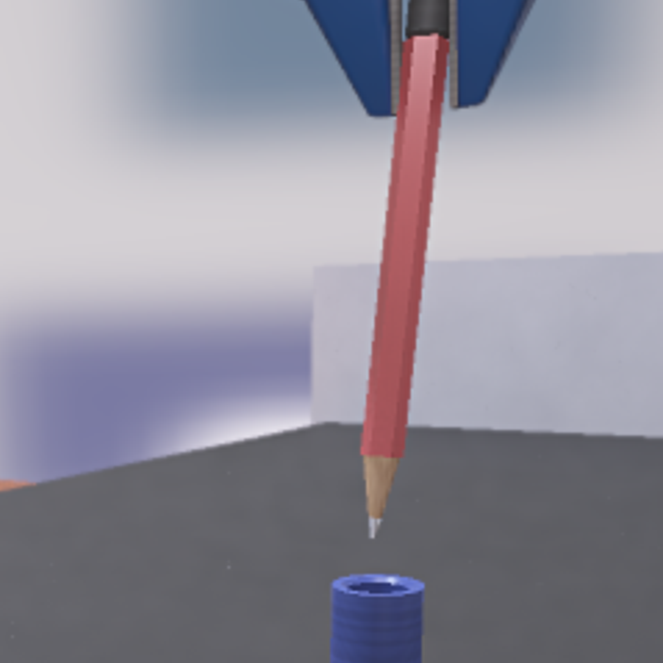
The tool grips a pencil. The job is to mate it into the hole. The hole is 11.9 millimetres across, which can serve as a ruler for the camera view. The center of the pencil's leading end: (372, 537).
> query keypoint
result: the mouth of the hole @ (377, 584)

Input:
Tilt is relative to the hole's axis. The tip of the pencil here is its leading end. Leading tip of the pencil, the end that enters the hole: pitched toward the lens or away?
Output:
Toward the lens

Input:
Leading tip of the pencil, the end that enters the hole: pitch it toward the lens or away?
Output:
Away

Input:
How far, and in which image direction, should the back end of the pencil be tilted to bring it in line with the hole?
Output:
4° to the left

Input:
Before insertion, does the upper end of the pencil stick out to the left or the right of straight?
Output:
right

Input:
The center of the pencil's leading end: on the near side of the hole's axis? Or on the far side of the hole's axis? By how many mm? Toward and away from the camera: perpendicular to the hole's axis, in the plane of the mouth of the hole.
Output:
Unclear from this view: somewhere between 31 mm to the far side and 41 mm to the far side. I'd look again from closer, or from another side.

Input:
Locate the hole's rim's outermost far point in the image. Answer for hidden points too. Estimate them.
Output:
(377, 577)

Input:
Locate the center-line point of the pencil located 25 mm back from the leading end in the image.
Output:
(385, 421)

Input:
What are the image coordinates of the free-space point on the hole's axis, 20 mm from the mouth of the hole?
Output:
(381, 481)

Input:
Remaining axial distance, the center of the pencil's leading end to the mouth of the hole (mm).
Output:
3 mm

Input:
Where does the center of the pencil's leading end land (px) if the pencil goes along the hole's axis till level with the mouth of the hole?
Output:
(372, 549)
